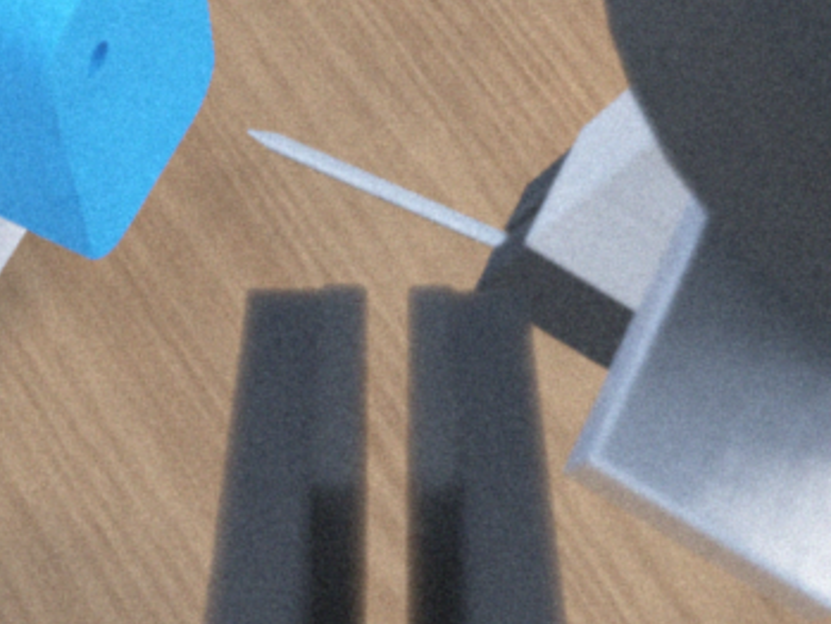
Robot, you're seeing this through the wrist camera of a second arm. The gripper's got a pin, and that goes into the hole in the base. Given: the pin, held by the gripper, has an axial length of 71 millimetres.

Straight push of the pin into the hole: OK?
Yes. It's lined up and straight, so slide it straight in.
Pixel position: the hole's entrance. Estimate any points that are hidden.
(97, 59)
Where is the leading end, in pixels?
(248, 130)
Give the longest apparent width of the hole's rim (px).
40
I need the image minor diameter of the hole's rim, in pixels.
13
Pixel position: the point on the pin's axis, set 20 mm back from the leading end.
(395, 195)
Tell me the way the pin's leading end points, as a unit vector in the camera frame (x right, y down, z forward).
[-0.90, -0.38, 0.22]
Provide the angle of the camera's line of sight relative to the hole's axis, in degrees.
71
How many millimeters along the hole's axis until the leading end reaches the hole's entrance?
21.7 mm
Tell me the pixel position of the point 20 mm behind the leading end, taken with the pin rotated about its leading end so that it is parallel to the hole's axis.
(395, 195)
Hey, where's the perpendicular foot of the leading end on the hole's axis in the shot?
(251, 126)
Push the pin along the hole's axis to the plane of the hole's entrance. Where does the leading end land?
(93, 63)
